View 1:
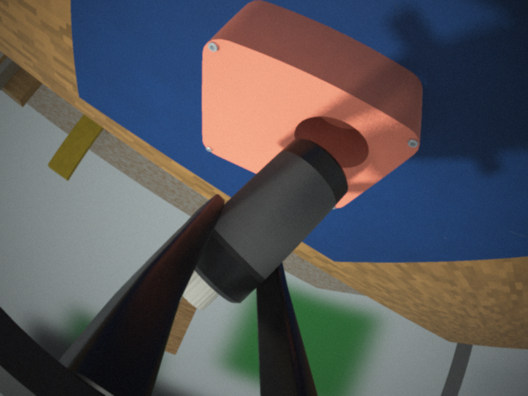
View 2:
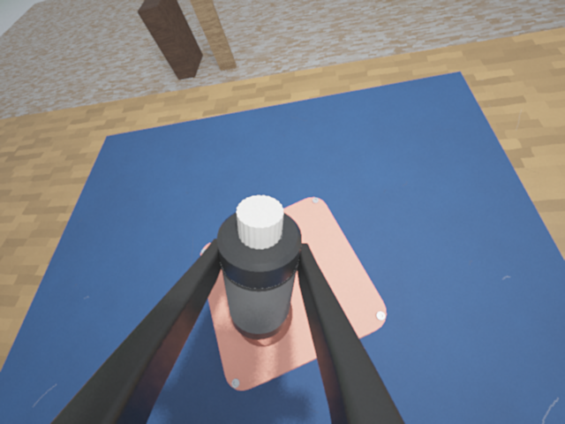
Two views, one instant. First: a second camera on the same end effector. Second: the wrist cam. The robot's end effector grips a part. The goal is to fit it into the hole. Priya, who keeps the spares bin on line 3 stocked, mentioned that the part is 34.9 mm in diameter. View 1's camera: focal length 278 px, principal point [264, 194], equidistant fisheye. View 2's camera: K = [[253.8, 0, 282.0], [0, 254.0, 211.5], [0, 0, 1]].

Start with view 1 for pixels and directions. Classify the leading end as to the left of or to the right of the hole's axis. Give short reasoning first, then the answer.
Leading end at [320, 165], hole at [330, 144]
Gap along the axis ≈ 14.1 mm
Pushed straight in, it lands at [328, 142]
Its miss has a component of 2.4 px to the left
Scale that way ≈ 2.03 px/mm
Offset = 2.4 / 2.03 = 1.2 mm
Final answer: left
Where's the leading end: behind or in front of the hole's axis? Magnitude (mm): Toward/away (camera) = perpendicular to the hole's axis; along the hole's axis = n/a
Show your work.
View 1: leading end at [320, 165], hole at [330, 144]
View 2: leading end at [259, 310], hole at [263, 313]
Let g be the gap along the axis, d the offset away from view 1's camera, and s the offset to the right in view 1
s ≈ -1.2 mm
In view 1 it looks 10.7 mm out along the axis: 0.79 g + 0.61 d = 10.7
In view 2 it looks 2.9 mm out along the axis: 0.3 g + 0.8 d + 0.52 s = 2.9
Solving: g = 14.3 mm, d = -0.9 mm
Final answer: in front, 0.9 mm
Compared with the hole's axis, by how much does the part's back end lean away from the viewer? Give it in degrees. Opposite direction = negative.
7
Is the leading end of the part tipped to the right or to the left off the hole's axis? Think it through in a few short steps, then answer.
Leading end at [320, 165]
50 mm back along its center line: [243, 242]
If it were straight, that would be at [282, 266]
The difference has a component of 46.5 px to the left
At about 2.43 px/mm, that's 46.5 / 2.43 = 19.1 mm
Its back end leans asin(19.1 / 50) = 22° that way, so its leading end points to the right
Final answer: right
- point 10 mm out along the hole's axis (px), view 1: [325, 160]
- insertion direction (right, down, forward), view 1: [0.38, -0.84, 0.39]
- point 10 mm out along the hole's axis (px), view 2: [259, 311]
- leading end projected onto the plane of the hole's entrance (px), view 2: [265, 313]
